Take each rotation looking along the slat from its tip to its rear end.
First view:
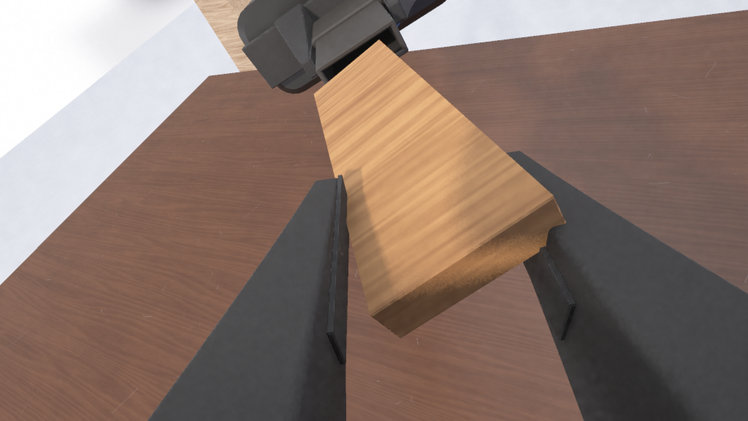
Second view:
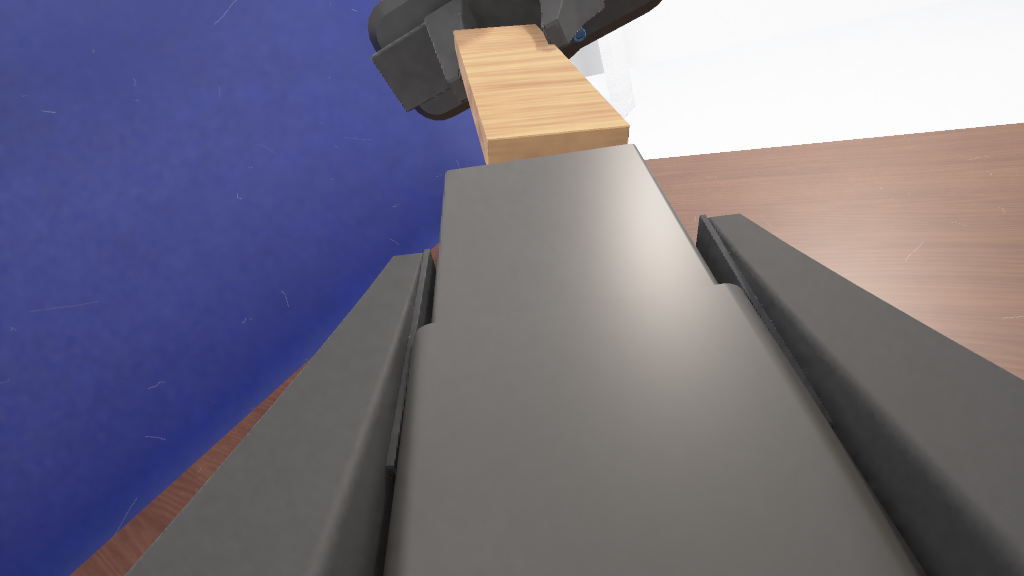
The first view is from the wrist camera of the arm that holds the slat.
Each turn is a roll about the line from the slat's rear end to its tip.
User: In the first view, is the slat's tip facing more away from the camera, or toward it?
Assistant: away
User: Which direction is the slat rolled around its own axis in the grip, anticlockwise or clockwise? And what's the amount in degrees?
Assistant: clockwise, 26°
